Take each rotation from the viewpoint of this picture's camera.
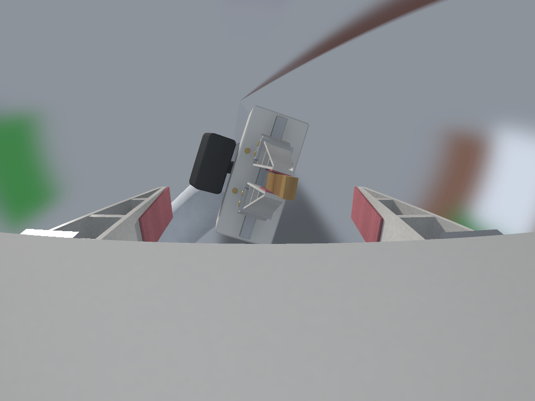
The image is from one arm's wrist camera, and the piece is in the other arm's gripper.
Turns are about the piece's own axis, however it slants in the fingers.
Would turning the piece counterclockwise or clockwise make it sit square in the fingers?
clockwise

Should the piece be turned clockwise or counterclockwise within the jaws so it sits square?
clockwise
